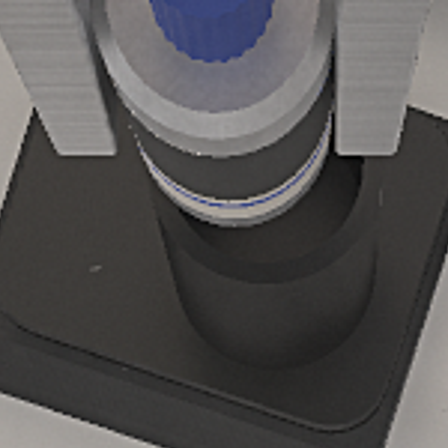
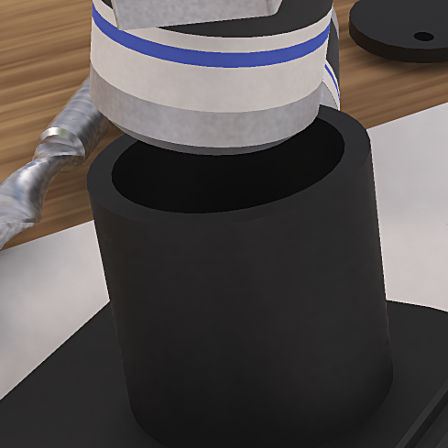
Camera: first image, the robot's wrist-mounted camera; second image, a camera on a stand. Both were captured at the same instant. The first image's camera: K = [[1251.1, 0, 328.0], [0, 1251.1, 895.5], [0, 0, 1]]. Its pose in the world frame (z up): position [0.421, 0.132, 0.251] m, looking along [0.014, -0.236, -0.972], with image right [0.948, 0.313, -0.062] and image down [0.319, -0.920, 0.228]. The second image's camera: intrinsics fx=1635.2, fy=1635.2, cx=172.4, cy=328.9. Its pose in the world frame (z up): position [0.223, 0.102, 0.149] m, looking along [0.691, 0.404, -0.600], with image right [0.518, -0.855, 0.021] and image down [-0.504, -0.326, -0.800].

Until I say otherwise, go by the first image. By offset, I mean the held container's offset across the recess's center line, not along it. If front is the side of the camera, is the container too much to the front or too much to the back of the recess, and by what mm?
Too much to the back, 1.5 mm.
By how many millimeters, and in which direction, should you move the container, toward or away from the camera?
1.5 mm toward the camera
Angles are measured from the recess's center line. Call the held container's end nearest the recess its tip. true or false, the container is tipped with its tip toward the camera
false
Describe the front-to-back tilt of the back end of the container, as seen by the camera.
Leaning toward the camera
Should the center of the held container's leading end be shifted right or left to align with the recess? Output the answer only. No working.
right
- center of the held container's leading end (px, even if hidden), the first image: (234, 123)
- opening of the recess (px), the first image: (265, 162)
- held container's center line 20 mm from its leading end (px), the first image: (225, 70)
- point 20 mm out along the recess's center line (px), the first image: (258, 81)
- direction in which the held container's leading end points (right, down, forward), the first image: [-0.01, -0.26, 0.97]
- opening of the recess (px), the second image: (227, 158)
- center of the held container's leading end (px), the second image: (203, 110)
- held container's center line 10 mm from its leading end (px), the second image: (209, 32)
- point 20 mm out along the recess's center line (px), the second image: (204, 6)
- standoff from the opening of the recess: 8.4 mm
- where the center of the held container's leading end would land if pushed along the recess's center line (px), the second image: (212, 172)
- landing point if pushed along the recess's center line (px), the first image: (238, 155)
